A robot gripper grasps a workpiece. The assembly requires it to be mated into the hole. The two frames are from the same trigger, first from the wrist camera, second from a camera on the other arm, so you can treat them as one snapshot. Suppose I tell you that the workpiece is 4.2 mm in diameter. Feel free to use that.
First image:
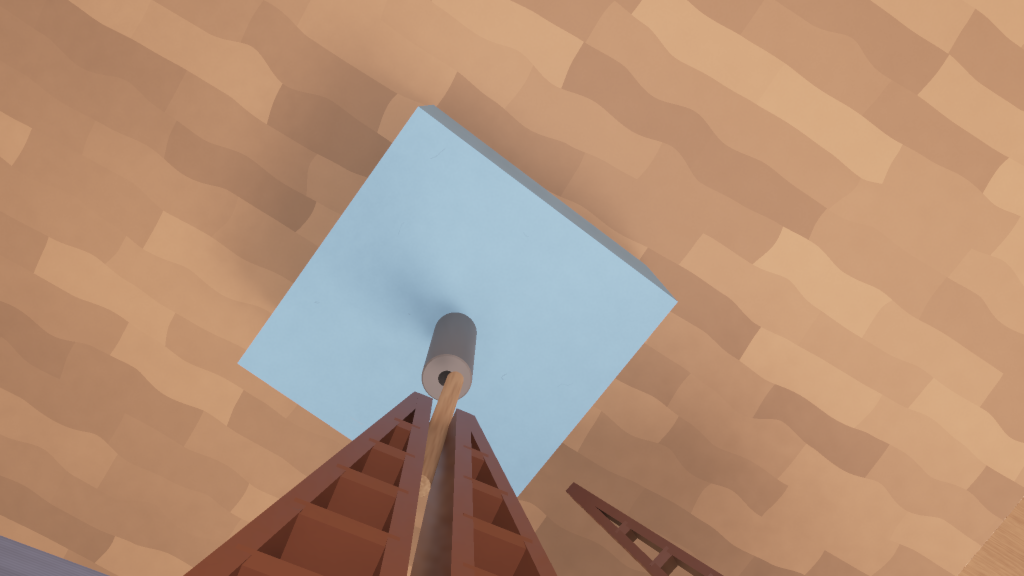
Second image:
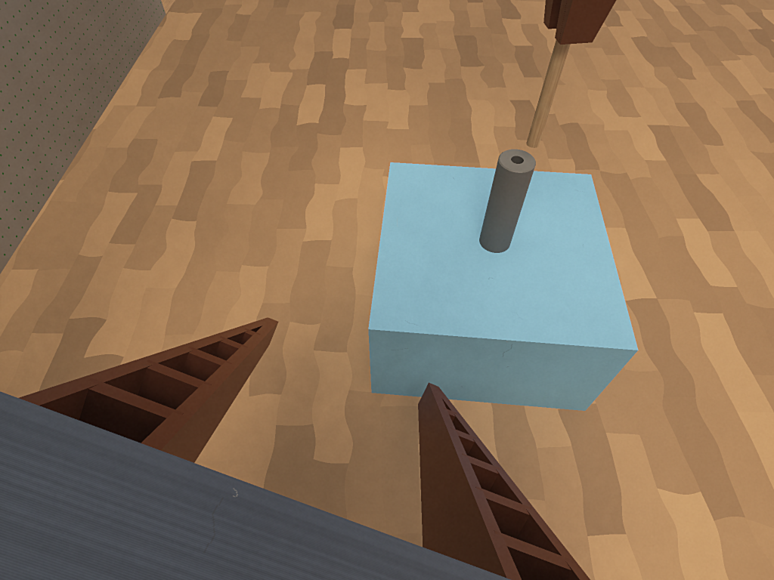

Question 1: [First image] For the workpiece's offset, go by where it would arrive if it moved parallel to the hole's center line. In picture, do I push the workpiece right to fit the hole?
No
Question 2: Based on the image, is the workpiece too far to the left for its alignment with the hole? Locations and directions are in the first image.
No
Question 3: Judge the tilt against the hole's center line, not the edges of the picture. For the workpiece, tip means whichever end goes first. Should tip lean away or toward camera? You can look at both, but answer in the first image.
toward
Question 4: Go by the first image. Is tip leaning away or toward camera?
away
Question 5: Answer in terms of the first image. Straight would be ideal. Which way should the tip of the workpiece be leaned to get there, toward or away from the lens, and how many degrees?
Toward the lens, 3°
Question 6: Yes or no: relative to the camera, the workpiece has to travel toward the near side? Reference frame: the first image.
No
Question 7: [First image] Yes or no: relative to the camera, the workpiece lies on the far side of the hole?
No
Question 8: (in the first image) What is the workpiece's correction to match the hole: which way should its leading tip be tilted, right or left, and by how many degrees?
Left, 3 degrees
